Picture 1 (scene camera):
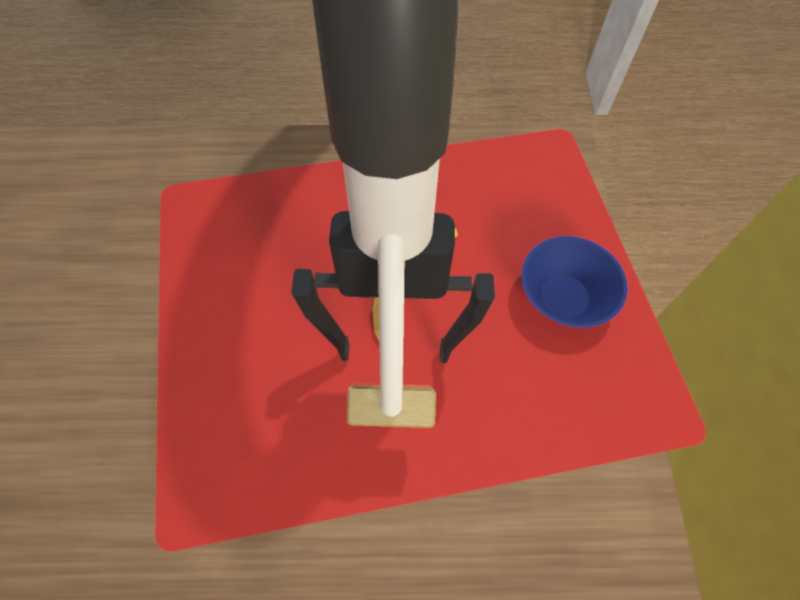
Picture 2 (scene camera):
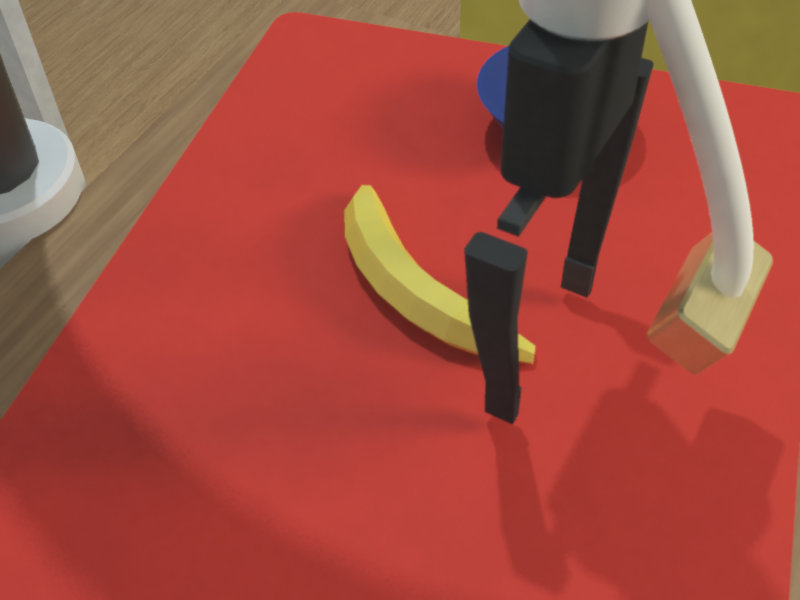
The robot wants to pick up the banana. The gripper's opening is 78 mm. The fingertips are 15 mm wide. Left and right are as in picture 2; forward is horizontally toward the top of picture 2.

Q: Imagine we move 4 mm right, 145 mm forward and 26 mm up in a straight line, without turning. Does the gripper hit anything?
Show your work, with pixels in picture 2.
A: Path of the gripper's tip: [540, 348] to [526, 110]
Height above the table: 7 mm to 33 mm
After 27 mm, a finger hits the banana at [488, 349].
Answer: Yes.
